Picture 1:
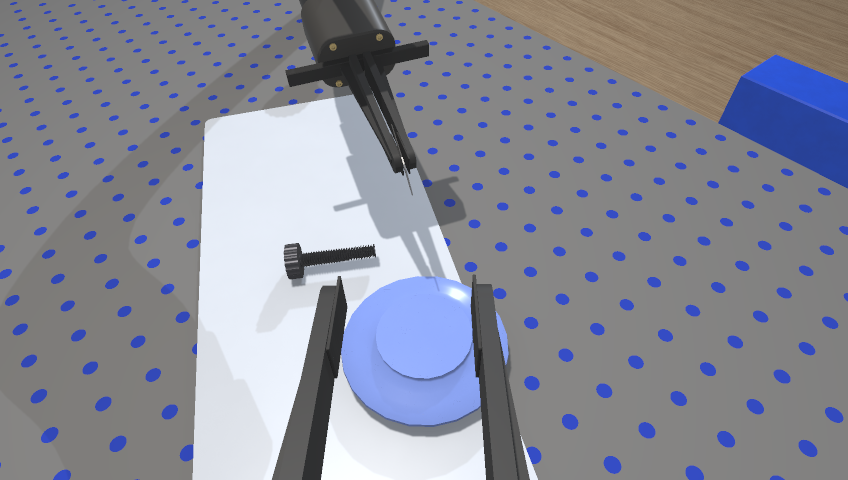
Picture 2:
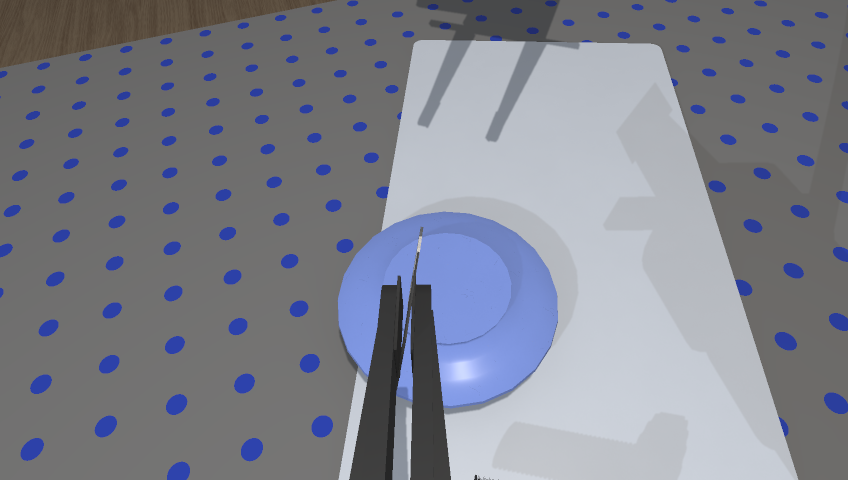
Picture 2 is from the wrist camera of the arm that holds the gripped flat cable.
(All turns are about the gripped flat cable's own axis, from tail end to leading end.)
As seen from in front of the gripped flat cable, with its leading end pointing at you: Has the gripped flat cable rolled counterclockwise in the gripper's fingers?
Yes
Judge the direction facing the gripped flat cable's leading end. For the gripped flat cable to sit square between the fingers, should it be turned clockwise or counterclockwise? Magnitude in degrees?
Clockwise, 9 deg
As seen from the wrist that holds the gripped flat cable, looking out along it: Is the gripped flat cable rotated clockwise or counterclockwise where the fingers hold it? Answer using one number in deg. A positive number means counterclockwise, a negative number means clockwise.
-9
